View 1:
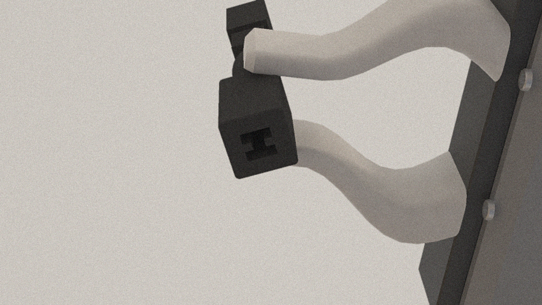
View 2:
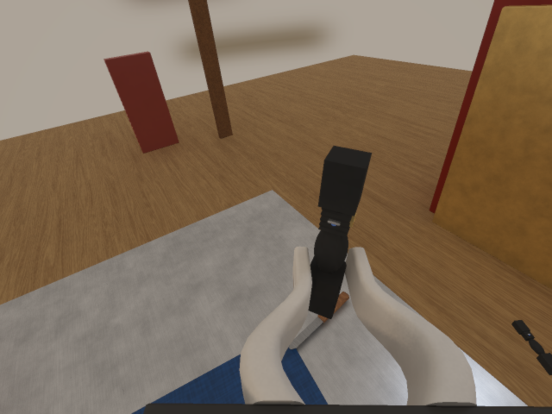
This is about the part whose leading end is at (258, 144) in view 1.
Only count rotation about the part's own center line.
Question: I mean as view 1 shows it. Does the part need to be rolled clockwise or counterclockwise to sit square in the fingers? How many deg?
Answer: 24 deg clockwise
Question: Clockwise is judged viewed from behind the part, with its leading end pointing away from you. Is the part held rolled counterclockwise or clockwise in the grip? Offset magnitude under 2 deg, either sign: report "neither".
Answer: clockwise
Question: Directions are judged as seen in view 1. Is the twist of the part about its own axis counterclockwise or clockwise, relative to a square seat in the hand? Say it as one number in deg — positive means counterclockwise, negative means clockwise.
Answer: +24
